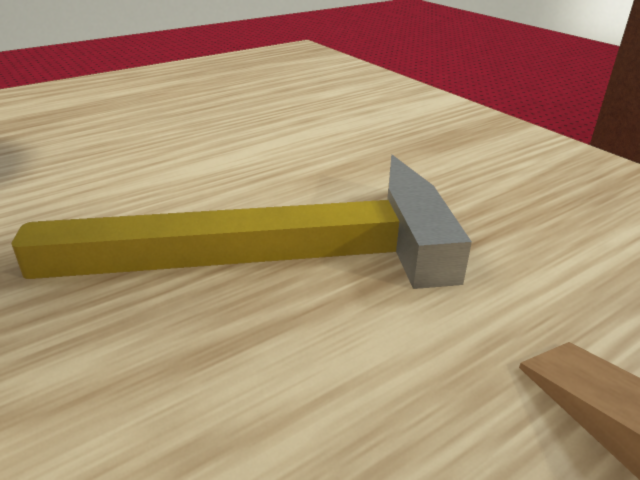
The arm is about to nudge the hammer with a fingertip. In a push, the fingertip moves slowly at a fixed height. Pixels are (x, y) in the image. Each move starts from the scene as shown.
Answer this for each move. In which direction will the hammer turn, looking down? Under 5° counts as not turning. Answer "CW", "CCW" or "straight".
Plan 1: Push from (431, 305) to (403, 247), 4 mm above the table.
straight
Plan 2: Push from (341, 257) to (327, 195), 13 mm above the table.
CW
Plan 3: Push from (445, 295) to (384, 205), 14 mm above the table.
straight
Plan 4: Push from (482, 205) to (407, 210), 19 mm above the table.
straight
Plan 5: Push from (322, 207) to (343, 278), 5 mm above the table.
CCW
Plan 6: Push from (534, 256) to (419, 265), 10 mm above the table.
CW
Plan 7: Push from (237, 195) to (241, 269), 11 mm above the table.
CCW
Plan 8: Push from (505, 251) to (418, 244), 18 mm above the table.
CW
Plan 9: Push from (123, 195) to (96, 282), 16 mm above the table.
CCW
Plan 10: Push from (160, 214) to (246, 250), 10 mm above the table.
CCW
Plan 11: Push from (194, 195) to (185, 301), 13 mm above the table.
CCW
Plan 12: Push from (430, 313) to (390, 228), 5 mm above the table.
straight
